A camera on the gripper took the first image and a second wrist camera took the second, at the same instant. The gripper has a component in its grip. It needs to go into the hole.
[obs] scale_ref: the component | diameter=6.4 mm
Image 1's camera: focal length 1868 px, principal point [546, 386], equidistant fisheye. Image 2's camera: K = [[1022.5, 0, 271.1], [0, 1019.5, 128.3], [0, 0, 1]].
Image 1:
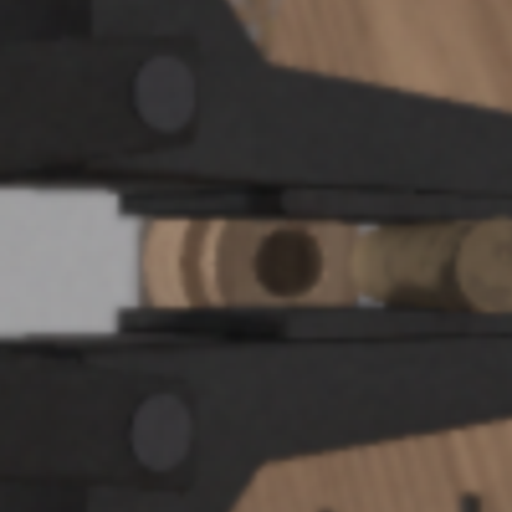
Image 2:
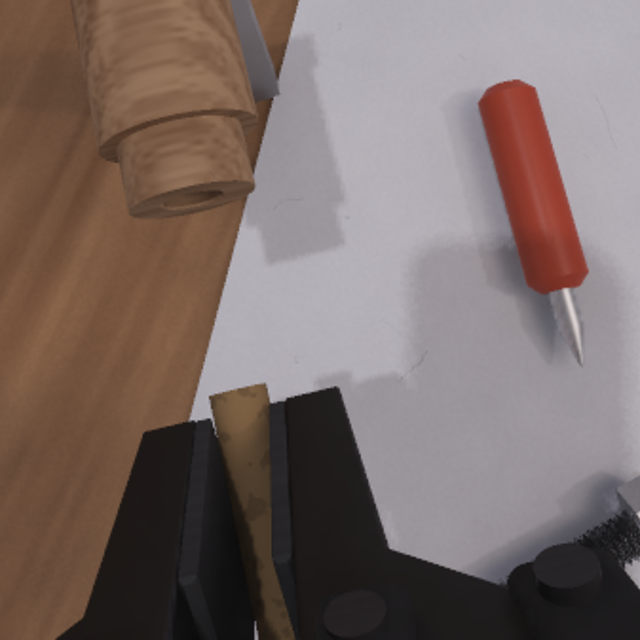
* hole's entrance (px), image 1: [289, 263]
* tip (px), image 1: [387, 264]
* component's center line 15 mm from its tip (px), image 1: [439, 265]
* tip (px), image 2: [237, 389]
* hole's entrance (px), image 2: [192, 200]
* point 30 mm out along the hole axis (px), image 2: [251, 475]
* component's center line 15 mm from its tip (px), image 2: [267, 531]
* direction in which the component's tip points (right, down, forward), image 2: [-0.22, -0.94, 0.26]
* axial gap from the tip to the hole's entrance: 21 mm
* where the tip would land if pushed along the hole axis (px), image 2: [198, 206]
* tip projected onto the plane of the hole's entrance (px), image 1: [328, 264]
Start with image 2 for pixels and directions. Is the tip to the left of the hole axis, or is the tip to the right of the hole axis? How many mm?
0 mm
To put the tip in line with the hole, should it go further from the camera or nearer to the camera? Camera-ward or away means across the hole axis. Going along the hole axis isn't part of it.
nearer
